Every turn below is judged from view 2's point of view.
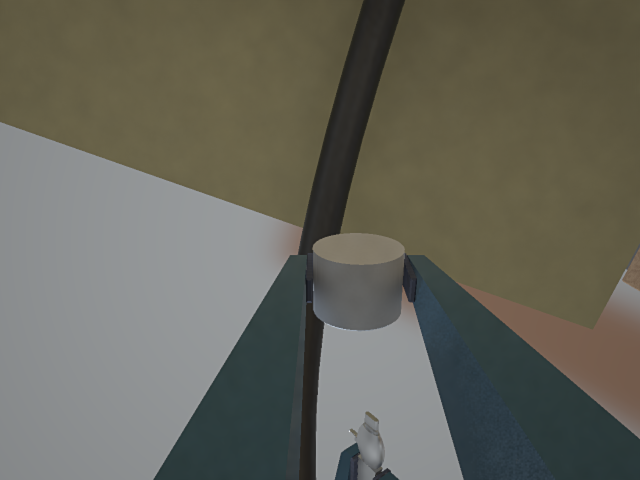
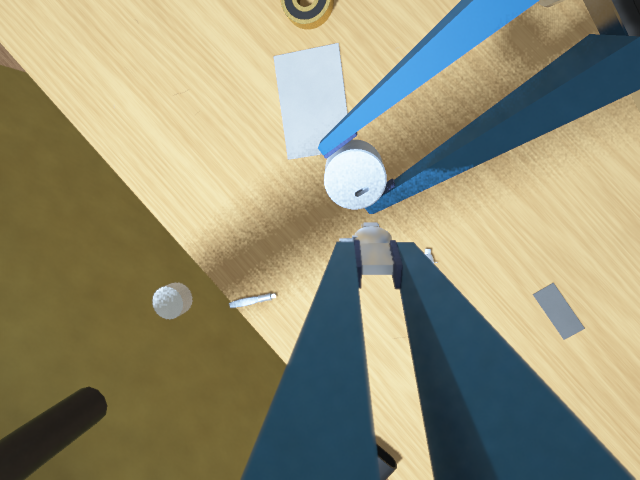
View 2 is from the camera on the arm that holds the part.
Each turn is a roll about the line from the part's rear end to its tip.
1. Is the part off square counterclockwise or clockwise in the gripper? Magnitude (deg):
Counterclockwise, 1°
